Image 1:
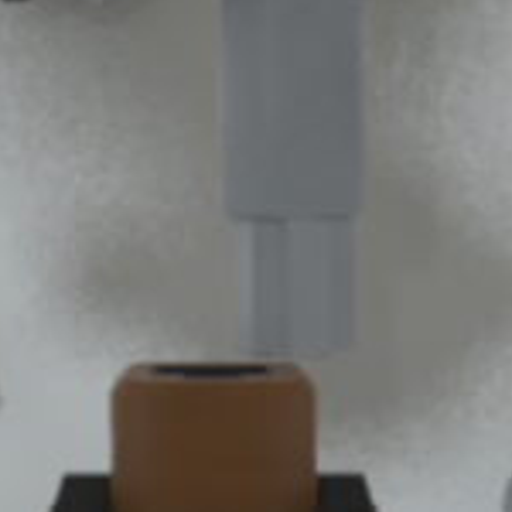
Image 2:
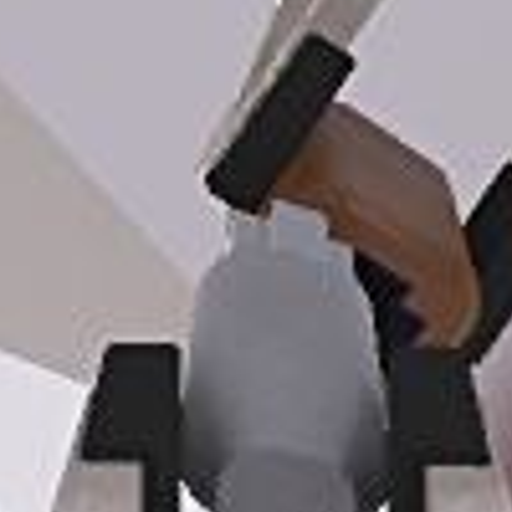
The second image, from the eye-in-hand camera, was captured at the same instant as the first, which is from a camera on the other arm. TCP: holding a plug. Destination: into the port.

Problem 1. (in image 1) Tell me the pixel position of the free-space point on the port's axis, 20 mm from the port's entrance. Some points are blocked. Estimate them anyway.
(211,191)
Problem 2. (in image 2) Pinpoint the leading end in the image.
(282,258)
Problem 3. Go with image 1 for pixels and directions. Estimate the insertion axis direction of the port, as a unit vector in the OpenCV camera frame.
[0.00, 1.00, 0.09]
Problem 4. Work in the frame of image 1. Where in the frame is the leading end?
(294,352)
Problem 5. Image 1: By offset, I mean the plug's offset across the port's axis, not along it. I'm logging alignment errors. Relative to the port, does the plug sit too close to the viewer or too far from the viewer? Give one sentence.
It sits too close to the viewer.
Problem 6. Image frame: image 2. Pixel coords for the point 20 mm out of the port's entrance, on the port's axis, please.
(353,398)
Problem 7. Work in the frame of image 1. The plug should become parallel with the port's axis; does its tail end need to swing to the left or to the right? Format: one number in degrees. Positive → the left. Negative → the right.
-1
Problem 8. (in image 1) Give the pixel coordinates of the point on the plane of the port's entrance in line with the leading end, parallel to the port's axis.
(294,372)
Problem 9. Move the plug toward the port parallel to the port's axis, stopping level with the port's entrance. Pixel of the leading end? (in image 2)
(282,251)
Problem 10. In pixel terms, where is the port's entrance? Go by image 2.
(347,319)
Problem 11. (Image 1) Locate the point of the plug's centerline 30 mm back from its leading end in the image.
(292,78)
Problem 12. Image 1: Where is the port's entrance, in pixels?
(211,370)
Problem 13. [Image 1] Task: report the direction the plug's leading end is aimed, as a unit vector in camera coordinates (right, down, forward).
[0.01, 1.00, 0.09]
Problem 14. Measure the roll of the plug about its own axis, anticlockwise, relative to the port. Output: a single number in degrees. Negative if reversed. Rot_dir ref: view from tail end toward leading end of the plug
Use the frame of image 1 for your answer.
+16
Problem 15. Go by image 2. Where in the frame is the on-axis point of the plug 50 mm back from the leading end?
(285,485)
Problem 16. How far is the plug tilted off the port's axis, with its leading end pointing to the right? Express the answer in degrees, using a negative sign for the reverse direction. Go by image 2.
-1
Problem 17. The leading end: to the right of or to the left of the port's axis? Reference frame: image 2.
left
